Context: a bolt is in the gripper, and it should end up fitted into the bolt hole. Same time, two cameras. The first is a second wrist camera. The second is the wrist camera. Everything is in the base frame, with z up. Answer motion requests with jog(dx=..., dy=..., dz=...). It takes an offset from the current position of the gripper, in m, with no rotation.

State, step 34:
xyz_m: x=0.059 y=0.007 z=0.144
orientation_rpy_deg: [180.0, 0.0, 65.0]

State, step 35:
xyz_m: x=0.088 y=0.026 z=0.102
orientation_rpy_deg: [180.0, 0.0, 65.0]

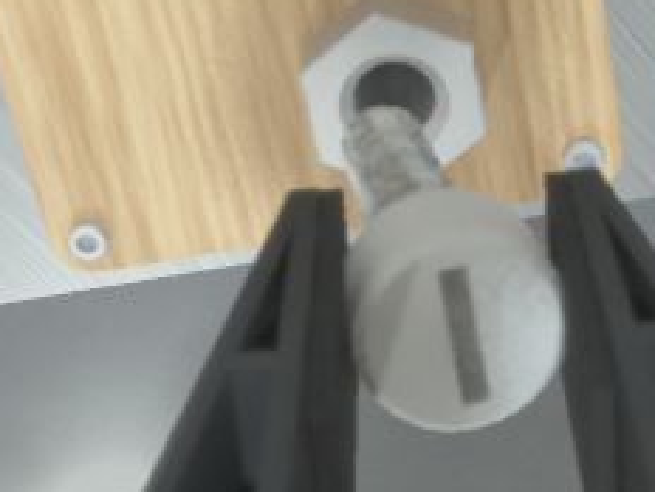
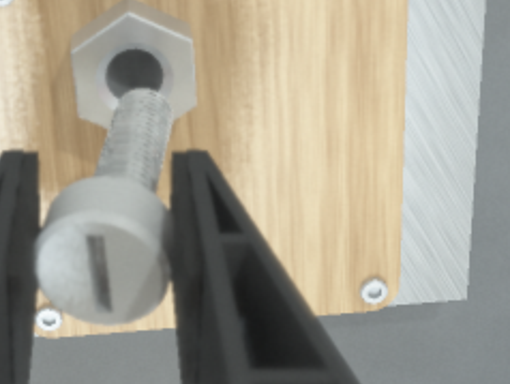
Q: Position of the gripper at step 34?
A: x=0.059 y=0.007 z=0.144
